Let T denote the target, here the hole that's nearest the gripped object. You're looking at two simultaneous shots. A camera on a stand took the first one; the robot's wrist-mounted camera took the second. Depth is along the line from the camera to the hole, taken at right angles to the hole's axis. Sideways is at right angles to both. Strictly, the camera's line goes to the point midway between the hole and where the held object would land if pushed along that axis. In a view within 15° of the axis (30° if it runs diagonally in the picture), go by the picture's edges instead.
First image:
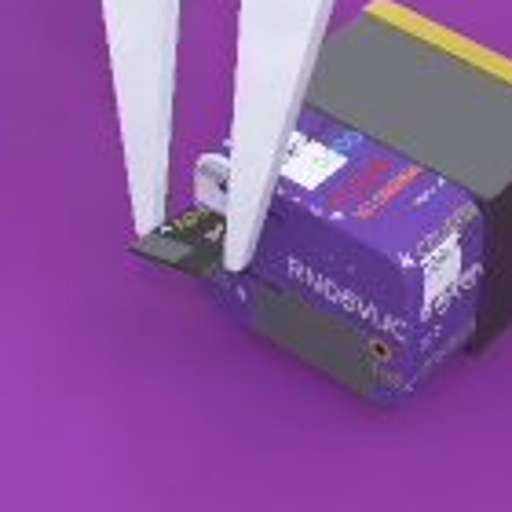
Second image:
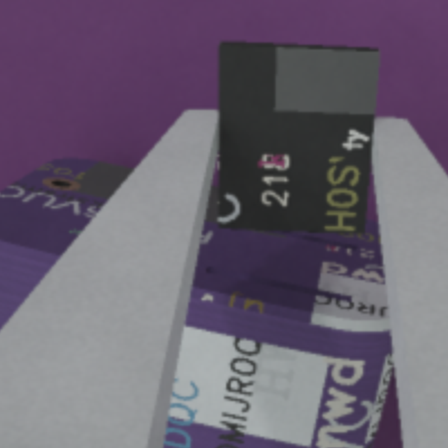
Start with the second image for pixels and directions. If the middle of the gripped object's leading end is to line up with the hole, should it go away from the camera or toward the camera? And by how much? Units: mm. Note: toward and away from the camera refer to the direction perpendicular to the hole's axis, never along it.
Toward, 0.2 mm

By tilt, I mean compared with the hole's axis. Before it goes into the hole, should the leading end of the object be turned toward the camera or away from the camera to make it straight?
toward

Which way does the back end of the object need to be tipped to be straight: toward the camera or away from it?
The back end needs to be tipped away from the camera.

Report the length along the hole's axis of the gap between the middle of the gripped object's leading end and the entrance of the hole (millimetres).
10.0 mm

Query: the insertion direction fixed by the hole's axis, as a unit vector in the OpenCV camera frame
[-0.20, 0.96, 0.19]

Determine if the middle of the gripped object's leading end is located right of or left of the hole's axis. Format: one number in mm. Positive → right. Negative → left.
0.3

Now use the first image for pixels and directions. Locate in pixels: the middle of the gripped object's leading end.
(226, 220)

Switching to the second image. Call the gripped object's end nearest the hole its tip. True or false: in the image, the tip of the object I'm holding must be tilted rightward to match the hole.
False

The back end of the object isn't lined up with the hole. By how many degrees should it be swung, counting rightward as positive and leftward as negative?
+7°

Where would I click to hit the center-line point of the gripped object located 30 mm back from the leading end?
(298, 58)

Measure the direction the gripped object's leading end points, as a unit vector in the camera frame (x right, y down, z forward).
[-0.06, 0.90, 0.44]

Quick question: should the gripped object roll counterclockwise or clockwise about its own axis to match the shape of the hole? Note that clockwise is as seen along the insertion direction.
Clockwise

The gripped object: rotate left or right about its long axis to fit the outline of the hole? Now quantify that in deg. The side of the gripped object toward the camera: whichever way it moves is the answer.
Left, 6°

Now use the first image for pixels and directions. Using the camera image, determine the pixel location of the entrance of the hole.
(249, 202)

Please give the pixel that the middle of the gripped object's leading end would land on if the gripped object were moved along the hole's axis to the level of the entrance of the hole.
(249, 202)

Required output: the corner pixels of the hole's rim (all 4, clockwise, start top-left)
(216, 180), (283, 217), (283, 225), (216, 187)

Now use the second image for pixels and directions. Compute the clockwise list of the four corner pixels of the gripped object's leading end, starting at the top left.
(219, 222), (364, 228), (364, 235), (218, 229)

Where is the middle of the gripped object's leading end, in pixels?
(291, 228)

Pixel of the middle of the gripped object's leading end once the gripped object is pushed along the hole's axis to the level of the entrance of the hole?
(280, 284)

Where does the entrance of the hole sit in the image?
(279, 284)

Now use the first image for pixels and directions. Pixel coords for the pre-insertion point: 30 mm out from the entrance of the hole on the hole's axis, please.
(180, 257)

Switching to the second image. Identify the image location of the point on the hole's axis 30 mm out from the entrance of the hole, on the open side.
(313, 111)

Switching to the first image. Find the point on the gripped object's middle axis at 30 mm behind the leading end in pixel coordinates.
(168, 259)

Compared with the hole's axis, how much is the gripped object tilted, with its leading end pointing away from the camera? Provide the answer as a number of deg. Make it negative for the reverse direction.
16

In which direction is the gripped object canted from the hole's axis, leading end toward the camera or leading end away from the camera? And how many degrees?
Away, 16°
